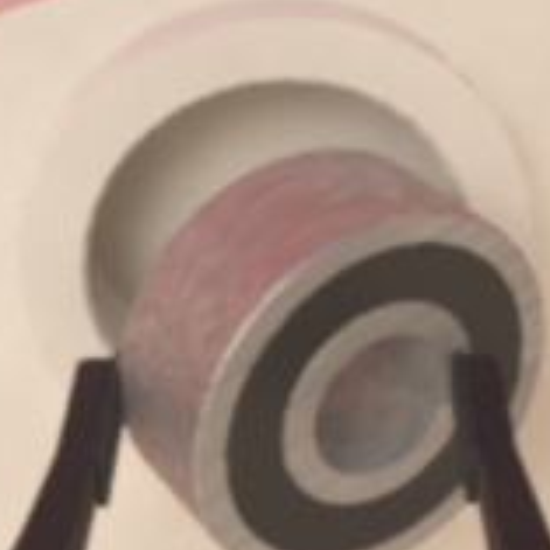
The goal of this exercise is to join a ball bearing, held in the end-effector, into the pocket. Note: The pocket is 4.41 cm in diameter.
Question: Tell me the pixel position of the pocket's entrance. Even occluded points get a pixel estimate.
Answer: (281,265)

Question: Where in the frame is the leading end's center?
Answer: (295,330)

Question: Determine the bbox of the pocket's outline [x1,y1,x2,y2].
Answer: [87, 84, 467, 428]

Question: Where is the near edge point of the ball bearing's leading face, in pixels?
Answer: (261,166)

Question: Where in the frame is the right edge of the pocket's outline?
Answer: (465,214)

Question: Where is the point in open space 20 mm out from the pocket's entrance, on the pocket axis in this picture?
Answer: (305,351)

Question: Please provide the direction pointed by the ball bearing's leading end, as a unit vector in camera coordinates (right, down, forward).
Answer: [-0.54, -0.40, 0.74]

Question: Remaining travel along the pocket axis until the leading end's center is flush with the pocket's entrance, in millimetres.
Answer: 9.0 mm

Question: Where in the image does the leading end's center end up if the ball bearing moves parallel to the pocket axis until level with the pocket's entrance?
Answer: (285,293)

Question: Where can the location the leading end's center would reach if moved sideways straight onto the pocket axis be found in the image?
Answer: (291,301)

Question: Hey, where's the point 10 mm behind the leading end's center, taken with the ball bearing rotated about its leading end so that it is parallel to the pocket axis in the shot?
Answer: (307,376)

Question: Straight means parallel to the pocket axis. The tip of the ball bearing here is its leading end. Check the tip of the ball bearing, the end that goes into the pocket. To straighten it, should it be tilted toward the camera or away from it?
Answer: Away from it

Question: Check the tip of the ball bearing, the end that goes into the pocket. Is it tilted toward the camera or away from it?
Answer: Toward the camera

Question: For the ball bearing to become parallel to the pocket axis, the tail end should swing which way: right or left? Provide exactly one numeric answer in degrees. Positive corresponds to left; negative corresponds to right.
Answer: +23

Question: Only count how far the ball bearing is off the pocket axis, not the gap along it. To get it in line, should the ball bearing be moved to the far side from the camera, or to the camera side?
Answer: To the camera side, 3.7 mm.

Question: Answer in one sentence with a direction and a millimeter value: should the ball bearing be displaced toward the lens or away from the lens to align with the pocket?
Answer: It should be displaced 3.7 mm toward the lens.

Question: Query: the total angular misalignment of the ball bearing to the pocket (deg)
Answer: 24
